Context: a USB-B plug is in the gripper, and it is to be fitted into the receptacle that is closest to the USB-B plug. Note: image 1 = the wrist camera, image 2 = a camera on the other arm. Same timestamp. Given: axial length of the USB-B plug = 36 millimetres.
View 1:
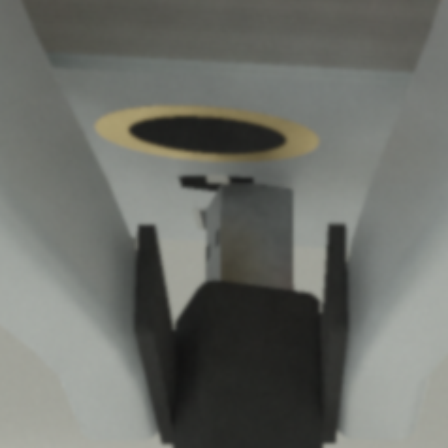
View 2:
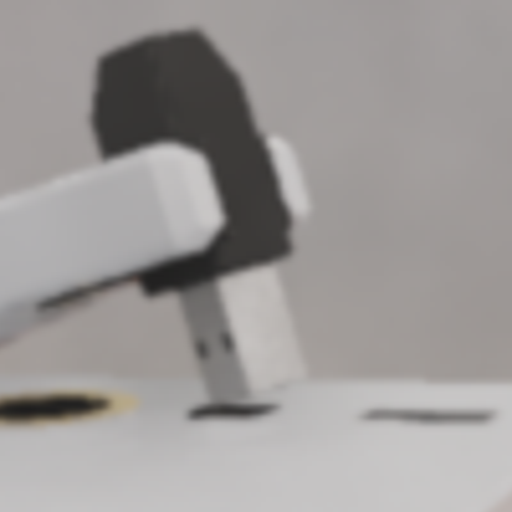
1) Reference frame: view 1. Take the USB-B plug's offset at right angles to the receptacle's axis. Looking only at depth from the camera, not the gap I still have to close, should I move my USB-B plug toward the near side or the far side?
Toward the near side.

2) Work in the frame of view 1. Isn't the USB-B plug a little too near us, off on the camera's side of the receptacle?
No

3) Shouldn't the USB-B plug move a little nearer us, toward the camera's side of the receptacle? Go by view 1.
Yes

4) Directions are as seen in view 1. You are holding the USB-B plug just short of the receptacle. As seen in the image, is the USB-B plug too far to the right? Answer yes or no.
Yes

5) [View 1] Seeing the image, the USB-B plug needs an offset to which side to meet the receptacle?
The left

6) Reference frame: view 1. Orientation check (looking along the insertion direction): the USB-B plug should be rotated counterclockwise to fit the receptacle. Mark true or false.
True

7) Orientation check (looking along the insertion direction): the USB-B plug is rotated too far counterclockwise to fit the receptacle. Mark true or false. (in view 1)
False

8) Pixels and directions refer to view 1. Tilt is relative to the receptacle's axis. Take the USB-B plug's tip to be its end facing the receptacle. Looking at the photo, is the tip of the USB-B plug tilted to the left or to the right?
To the left.

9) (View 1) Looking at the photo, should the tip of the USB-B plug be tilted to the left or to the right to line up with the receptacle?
To the right.

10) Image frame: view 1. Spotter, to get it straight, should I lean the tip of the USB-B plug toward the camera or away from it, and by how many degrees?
Toward the camera, 16°

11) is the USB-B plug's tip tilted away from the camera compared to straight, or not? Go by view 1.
yes

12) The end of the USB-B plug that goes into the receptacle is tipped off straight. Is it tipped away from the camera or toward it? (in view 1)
away
